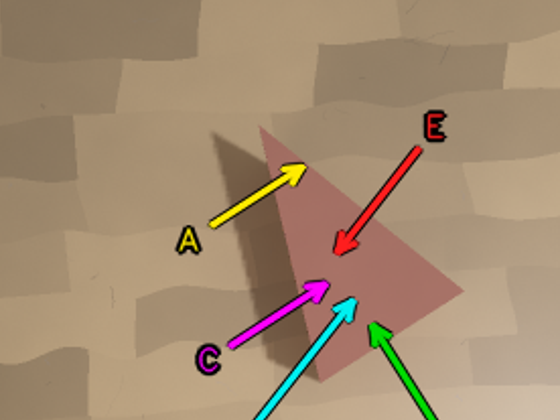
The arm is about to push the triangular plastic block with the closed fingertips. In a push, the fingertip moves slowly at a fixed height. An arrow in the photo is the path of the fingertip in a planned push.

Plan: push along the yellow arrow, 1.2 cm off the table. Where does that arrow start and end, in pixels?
From (212, 224) to (301, 167)

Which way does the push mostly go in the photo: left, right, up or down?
right

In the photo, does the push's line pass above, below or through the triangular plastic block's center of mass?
Above it

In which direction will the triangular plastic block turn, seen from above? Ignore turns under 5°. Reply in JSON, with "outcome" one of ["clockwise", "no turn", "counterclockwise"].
{"outcome": "clockwise"}
